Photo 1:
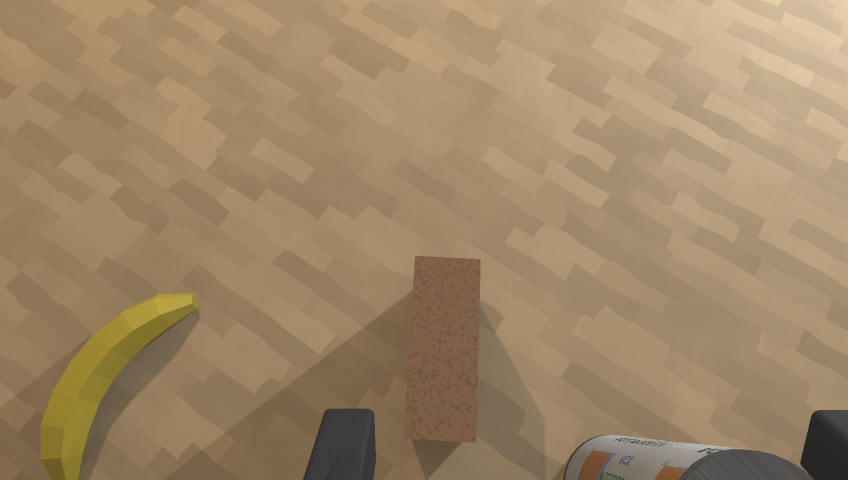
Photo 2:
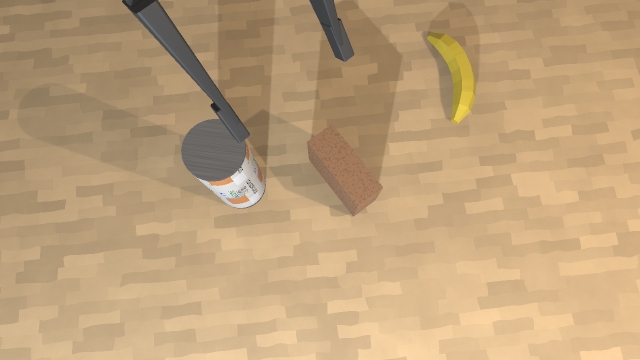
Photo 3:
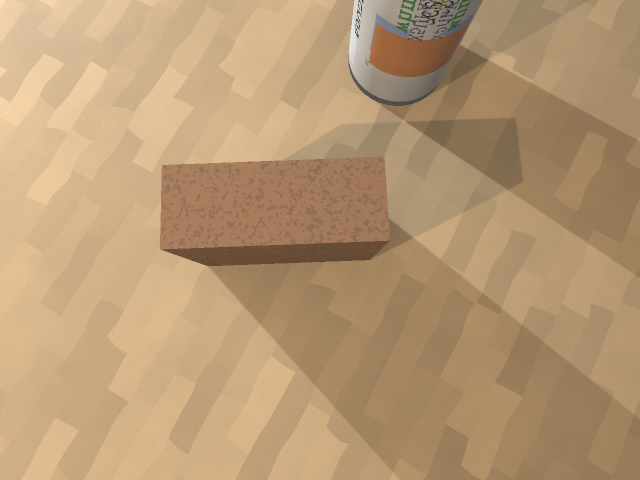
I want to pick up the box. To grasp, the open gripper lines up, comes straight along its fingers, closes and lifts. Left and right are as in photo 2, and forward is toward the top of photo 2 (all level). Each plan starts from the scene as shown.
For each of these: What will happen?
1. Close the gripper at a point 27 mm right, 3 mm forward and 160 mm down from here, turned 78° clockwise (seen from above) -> A finger hits the box on the way in.
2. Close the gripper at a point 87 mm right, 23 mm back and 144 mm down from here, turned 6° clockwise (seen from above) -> A finger hits the box on the way in.
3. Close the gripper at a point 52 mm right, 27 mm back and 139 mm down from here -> It's held firmly, and lifts cleanly.
